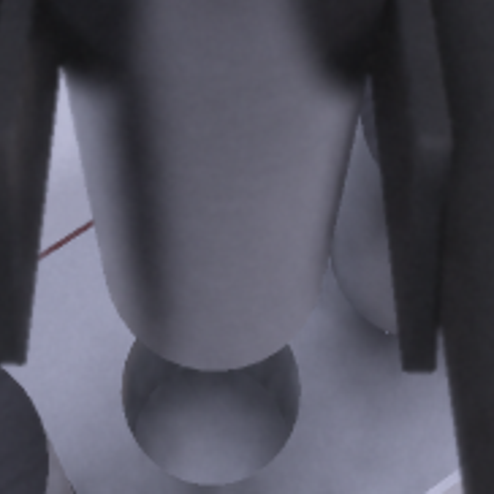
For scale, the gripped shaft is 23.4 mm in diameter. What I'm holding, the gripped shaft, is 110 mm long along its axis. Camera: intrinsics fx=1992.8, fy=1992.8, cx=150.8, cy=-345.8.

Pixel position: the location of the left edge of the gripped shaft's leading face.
(103, 254)
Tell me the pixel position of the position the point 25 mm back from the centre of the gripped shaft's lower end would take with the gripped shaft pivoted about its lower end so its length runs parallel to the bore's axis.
(214, 191)
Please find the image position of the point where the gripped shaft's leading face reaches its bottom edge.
(215, 370)
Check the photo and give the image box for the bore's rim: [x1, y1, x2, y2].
[121, 296, 300, 484]
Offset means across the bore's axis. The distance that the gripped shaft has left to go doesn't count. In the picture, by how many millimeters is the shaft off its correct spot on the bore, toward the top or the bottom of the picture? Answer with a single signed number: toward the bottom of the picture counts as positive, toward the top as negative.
-2.4 mm
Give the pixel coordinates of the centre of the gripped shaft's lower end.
(214, 254)
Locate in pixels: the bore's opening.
(210, 388)
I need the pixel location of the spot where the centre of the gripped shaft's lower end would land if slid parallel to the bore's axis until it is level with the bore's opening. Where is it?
(213, 369)
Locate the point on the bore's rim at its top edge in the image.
(209, 296)
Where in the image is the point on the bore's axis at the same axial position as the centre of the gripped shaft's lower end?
(210, 278)
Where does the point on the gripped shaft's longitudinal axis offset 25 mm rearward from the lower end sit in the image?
(214, 191)
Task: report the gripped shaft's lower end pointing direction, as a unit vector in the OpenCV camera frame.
[0.03, 0.50, 0.87]
